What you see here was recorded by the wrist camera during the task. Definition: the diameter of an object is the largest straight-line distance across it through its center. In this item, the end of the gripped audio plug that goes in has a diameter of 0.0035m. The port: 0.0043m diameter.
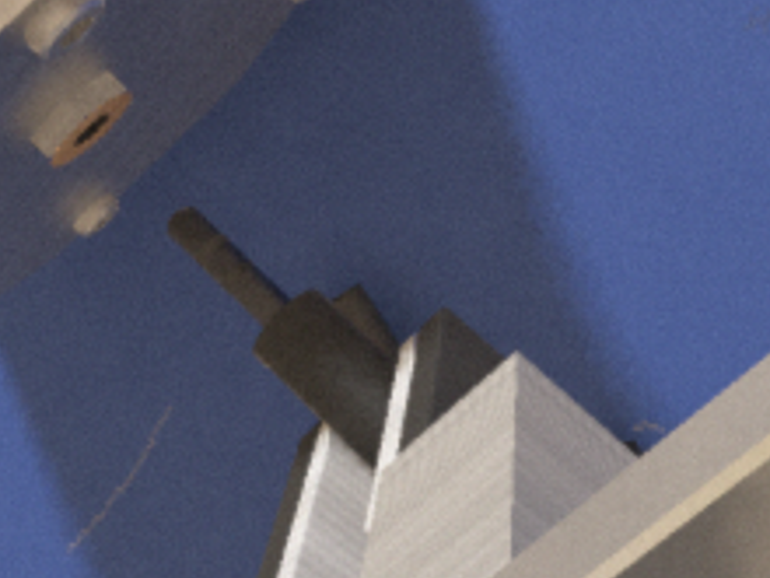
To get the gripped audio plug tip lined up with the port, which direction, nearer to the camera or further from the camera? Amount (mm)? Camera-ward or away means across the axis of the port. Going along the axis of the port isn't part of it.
0.7 mm further

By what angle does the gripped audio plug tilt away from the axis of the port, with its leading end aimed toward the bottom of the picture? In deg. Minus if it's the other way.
+1

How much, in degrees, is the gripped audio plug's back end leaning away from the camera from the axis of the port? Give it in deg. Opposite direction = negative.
-16

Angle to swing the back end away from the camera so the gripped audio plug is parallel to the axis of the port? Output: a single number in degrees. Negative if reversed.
+16

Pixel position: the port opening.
[91, 129]

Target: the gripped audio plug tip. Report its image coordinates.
[178, 217]

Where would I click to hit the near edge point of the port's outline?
[87, 125]

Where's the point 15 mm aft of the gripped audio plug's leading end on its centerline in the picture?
[294, 329]

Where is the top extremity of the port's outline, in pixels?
[109, 113]

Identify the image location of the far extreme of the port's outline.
[95, 133]

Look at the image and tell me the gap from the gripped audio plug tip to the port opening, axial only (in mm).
10.8

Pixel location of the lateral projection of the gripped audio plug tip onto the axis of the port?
[180, 217]

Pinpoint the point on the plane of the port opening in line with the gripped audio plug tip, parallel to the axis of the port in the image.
[89, 129]
